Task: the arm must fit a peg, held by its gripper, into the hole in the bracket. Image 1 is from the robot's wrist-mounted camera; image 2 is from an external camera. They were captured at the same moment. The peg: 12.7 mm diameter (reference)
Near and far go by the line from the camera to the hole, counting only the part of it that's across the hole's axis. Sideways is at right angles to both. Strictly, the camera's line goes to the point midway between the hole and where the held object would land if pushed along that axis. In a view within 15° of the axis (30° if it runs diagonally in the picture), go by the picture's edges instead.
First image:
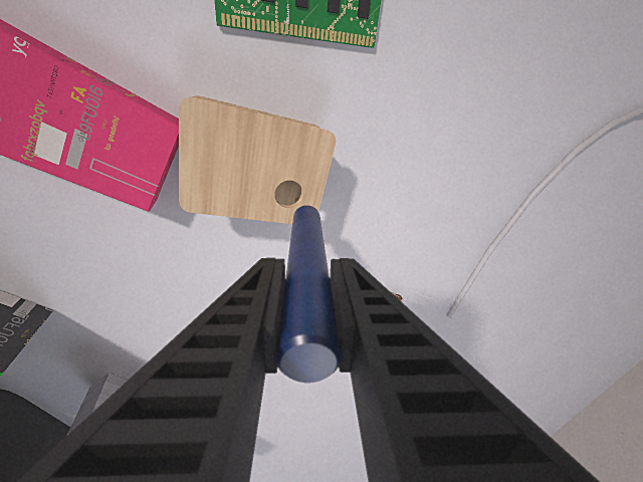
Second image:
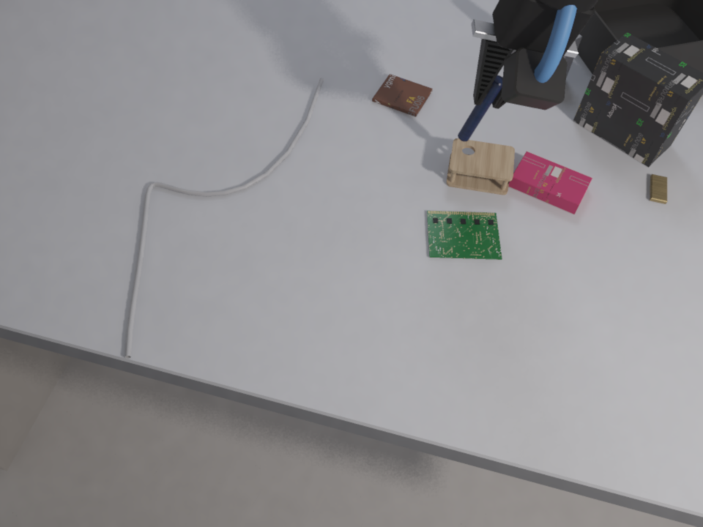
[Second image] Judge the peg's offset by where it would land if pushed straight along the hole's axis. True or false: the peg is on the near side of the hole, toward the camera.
False
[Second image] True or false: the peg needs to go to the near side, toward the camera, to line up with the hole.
True
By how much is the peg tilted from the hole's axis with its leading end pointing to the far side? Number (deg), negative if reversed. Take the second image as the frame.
0.9
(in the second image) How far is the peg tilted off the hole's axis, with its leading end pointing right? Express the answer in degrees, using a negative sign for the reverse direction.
-13.7
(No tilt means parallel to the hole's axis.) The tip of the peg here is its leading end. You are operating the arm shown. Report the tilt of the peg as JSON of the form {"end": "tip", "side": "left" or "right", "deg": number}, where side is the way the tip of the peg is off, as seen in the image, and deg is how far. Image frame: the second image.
{"end": "tip", "side": "left", "deg": 13.7}
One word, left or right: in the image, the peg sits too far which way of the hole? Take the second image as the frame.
left
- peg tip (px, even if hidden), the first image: (306, 217)
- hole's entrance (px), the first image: (289, 194)
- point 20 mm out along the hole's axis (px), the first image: (297, 210)
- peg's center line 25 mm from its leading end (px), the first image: (307, 238)
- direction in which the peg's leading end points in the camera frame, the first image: [-0.04, -0.44, 0.90]
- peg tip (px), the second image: (463, 137)
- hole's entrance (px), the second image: (468, 150)
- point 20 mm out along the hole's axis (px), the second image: (471, 136)
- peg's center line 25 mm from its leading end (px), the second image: (472, 121)
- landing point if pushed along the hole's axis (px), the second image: (461, 144)
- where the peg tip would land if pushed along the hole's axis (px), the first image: (302, 209)
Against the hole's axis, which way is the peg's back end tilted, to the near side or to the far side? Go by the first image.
near side
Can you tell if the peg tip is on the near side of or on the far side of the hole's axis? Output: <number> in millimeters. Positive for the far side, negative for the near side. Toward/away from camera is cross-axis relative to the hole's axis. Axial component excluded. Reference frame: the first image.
10.3
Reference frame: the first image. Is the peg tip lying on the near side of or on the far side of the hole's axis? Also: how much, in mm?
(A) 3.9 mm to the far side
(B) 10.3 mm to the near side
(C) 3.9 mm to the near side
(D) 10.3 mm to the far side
D
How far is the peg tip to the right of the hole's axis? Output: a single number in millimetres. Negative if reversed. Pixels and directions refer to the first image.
2.1
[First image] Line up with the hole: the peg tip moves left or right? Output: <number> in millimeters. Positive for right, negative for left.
-2.1
